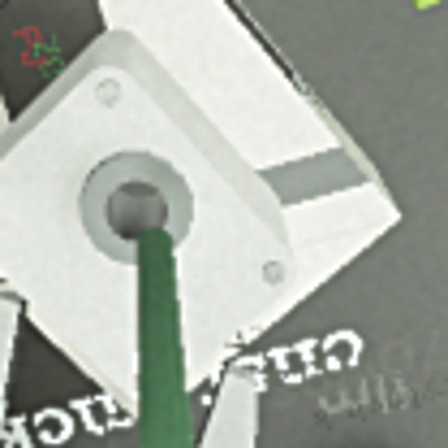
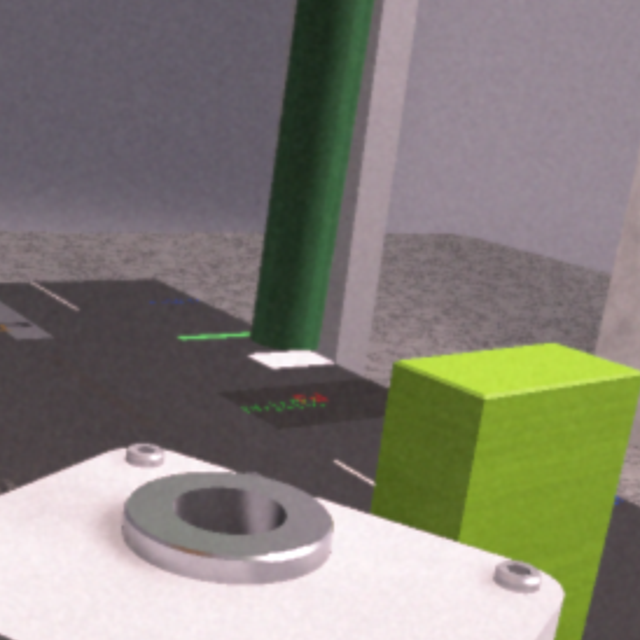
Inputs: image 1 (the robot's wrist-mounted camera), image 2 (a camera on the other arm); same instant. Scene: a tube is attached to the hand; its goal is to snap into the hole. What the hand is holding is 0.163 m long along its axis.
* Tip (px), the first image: [155, 245]
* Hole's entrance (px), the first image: [136, 212]
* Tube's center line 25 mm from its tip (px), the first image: [157, 295]
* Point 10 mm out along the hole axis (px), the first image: [134, 228]
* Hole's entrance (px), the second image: [229, 509]
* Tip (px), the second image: [284, 342]
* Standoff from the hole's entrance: 20 mm
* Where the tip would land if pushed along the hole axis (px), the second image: [264, 509]
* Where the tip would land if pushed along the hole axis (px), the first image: [156, 212]

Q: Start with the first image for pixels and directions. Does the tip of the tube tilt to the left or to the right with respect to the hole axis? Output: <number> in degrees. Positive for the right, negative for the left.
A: -2

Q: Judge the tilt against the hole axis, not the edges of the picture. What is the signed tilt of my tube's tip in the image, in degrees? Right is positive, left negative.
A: -2°

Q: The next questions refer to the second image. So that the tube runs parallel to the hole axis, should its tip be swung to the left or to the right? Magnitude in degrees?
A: Right, 2 degrees
